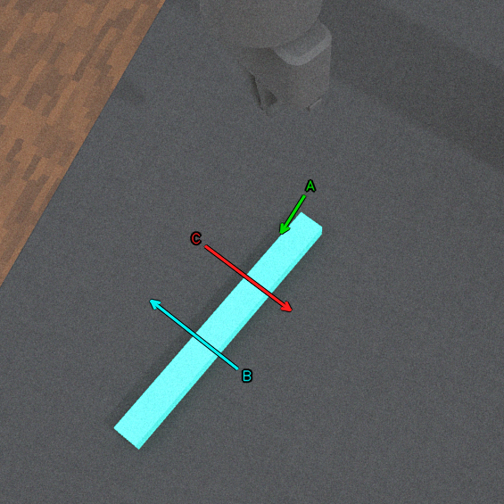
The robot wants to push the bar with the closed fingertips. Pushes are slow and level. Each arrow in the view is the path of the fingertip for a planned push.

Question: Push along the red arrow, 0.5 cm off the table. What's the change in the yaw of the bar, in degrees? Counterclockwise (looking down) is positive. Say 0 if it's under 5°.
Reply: -25
